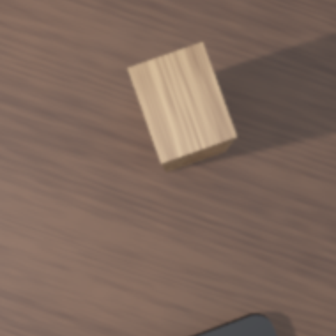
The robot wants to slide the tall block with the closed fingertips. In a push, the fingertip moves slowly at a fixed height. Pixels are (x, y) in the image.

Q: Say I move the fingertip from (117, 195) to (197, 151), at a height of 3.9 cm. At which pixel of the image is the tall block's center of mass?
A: (182, 114)

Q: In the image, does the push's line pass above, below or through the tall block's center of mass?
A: Below it

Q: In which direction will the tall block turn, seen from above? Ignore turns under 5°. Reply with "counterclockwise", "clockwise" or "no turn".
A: counterclockwise
